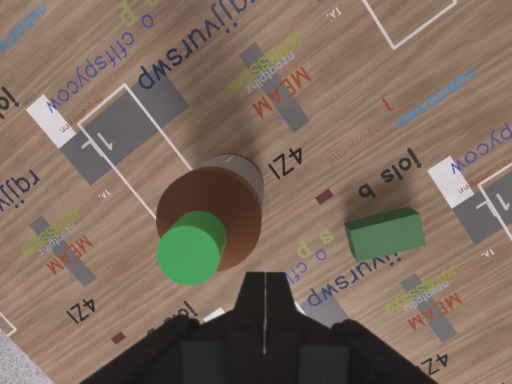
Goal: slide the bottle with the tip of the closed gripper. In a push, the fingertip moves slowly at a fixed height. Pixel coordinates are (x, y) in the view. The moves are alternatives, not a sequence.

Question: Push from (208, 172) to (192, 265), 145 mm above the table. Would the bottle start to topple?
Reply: Yes

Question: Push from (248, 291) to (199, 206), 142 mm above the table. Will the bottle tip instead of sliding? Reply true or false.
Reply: true
